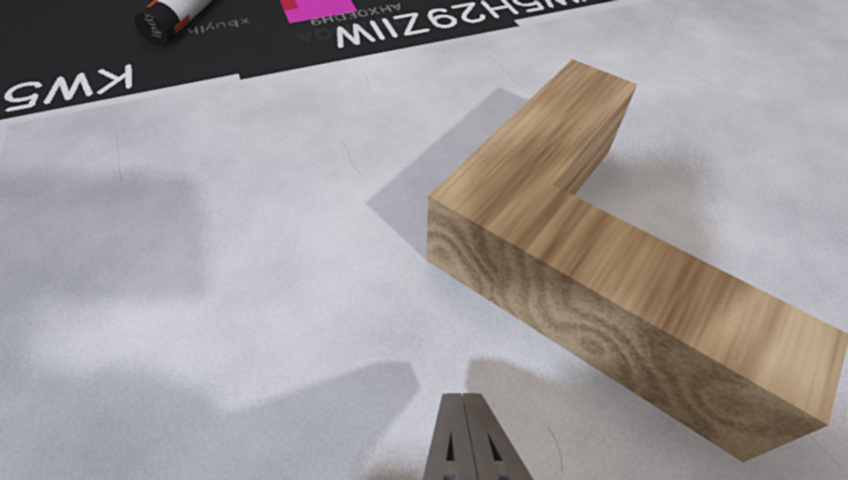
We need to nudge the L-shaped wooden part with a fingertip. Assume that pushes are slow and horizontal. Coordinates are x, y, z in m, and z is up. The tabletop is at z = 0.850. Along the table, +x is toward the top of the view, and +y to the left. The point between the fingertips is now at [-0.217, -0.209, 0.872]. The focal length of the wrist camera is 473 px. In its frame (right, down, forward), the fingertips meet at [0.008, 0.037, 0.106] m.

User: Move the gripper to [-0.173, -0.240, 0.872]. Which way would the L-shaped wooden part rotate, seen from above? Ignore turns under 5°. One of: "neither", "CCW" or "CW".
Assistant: neither

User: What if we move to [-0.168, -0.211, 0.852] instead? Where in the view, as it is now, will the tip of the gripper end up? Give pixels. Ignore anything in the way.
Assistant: [455, 273]

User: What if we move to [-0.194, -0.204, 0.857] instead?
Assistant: [434, 340]
